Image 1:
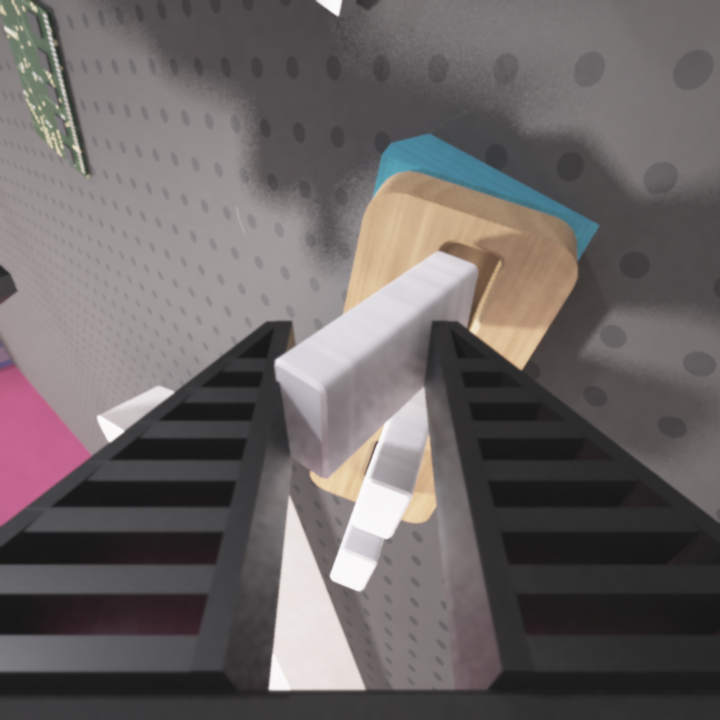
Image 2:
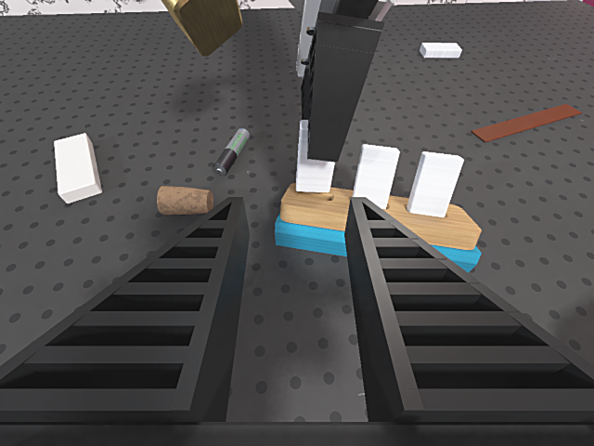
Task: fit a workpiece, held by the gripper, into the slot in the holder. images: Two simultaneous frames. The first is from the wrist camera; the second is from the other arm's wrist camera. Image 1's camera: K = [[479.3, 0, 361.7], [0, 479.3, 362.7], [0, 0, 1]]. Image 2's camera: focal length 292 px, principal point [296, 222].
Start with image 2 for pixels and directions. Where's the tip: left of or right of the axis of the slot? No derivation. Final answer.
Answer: Left
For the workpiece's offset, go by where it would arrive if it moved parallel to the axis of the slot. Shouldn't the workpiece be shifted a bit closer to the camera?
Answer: No
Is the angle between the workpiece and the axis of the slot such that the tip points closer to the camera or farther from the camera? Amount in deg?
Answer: Farther, 21.8°
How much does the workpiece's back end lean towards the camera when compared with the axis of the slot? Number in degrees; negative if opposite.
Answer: 21.8
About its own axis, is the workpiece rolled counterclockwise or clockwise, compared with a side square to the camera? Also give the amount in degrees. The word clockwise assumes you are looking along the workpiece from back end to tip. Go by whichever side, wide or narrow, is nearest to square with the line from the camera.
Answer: Counterclockwise, 6.7°
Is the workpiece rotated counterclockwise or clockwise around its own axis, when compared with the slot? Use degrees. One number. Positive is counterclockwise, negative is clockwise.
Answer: 10.8
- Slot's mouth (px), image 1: [457, 297]
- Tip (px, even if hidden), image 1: [450, 303]
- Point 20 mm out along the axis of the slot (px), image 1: [438, 363]
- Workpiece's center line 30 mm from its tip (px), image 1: [346, 387]
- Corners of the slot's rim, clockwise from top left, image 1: [447, 242], [504, 261], [465, 344], [417, 327]
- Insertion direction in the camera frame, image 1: [0.30, -0.65, 0.70]
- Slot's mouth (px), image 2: [314, 194]
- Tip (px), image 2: [312, 187]
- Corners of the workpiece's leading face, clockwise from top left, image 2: [296, 182], [327, 183], [328, 192], [296, 191]
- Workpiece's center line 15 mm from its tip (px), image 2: [315, 166]
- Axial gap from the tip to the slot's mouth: 4.7 mm
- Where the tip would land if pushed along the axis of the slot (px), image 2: [311, 195]
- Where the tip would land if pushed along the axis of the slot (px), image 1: [454, 289]
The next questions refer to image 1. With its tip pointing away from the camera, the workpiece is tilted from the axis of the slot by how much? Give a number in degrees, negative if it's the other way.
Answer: 0.3
